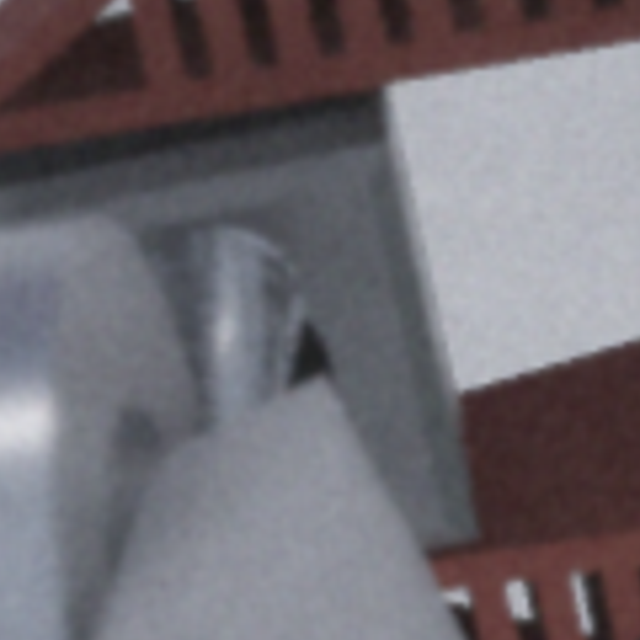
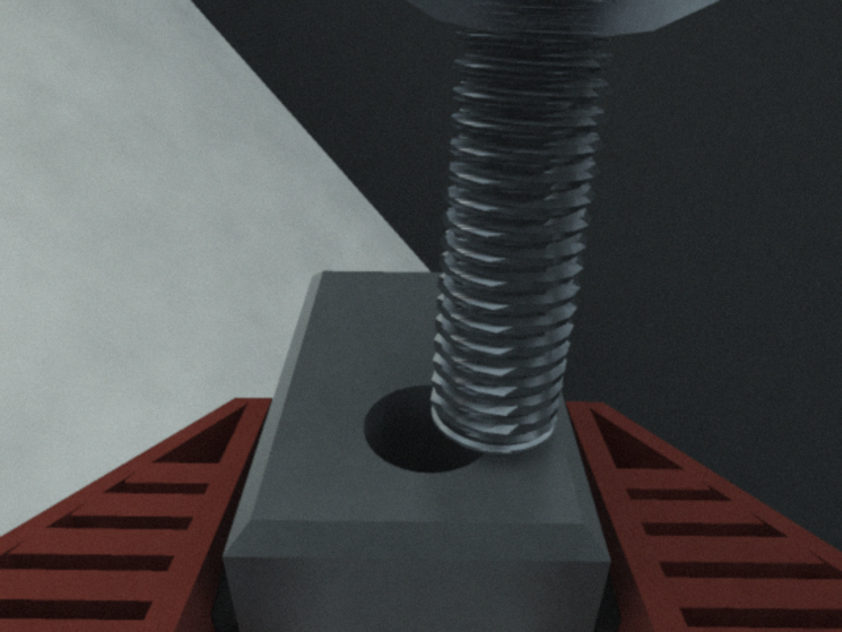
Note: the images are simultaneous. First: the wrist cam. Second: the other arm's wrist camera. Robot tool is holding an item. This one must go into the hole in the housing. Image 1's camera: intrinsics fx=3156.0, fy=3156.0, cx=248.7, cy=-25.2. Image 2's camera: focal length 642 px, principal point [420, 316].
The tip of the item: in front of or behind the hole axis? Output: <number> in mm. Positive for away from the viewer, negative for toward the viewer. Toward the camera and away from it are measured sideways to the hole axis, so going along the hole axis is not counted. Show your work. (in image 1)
Image 1: tip at [222, 304], hole at [245, 378]
Image 2: tip at [492, 417], hole at [429, 425]
Let g be the gap along the axis, d the offset away from image 1's camera, and s the offset to the right in image 1
s ≈ -1.3 mm
In image 1 it looks -3.3 mm out along the axis: 0.36 g + 0.93 d + 0.01 s = -3.3
In image 2 it looks 0.6 mm out along the axis: 0.75 g + 0.16 d - 0.64 s = 0.6
Solving: g = 0.5 mm, d = -3.7 mm
Answer: -3.7
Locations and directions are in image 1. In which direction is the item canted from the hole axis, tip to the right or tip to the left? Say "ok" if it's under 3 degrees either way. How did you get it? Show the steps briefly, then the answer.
Tip at [222, 304]
10 mm back along its center line: [194, 379]
If it were straight, that would be at [216, 382]
The difference has a component of 22.0 px to the left
At about 23.11 px/mm, that's 22.0 / 23.11 = 1.0 mm
Its tail end leans asin(1.0 / 10) = 6° that way, so its tip points to the right
Answer: Right
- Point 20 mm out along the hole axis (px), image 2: [436, 96]
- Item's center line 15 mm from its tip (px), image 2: [519, 181]
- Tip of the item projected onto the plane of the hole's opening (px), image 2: [491, 423]
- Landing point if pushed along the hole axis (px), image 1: [222, 300]
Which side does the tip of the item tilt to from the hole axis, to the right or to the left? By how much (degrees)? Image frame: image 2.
1 degree left
